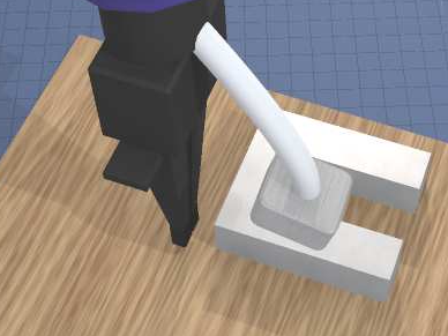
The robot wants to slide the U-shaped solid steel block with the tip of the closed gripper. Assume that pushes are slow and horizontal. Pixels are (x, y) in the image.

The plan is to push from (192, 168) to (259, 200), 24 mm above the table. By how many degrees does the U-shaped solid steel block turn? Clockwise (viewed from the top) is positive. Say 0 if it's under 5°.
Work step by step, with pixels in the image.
In the image, it goes mostly right.
The center of mass is at (315, 198). Projected to the push's height, it's at (315, 189).
The push's line passes below the center of mass.
Pushing right, below the center of mass, turns it counterclockwise.
Answer: -6
